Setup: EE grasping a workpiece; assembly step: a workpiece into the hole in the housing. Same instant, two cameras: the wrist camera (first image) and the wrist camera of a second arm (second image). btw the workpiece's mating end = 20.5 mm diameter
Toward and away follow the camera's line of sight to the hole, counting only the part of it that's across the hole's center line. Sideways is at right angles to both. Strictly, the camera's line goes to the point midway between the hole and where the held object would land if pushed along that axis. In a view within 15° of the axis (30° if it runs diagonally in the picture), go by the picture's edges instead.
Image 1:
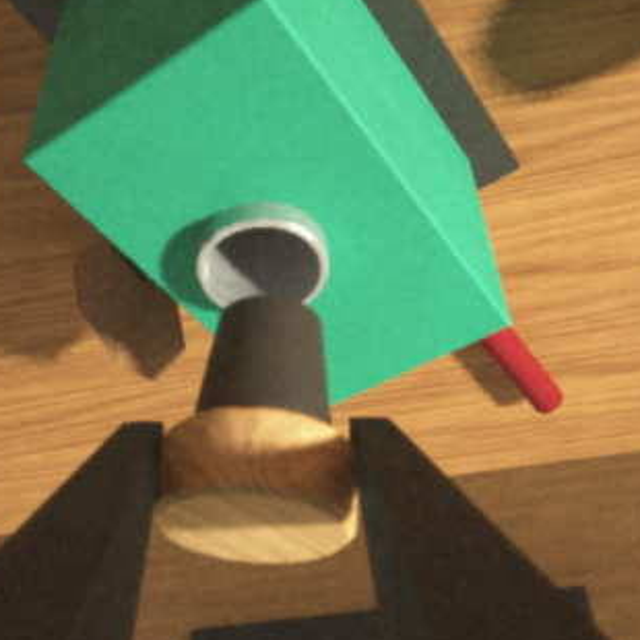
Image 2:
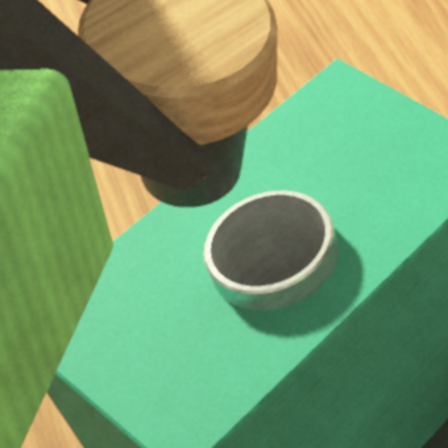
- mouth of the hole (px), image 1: (262, 272)
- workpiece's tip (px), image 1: (270, 324)
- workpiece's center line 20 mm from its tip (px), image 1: (260, 438)
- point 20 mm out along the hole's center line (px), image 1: (264, 353)
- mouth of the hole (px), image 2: (268, 239)
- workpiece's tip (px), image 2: (191, 169)
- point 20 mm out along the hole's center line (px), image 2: (240, 165)
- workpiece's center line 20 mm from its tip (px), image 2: (184, 88)
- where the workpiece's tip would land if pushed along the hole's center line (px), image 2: (223, 246)
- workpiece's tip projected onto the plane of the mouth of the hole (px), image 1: (268, 237)

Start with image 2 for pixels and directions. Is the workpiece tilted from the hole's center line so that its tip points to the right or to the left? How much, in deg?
11° left

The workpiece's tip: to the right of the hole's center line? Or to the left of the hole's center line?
left

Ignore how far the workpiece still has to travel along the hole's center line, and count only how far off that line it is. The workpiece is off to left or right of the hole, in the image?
Left

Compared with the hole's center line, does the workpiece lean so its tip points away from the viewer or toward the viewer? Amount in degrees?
7° away
